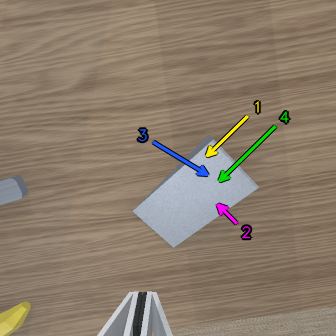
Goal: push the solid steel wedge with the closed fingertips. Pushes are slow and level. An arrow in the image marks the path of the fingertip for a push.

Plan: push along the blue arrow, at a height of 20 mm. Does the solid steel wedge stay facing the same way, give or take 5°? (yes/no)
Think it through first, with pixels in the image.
The push goes from [154, 142] to [206, 174].
In the image, it goes mostly right.
The center of mass is at [201, 187].
The push's line passes above the center of mass.
Pushing right, above the center of mass, turns it clockwise.
Answer: no
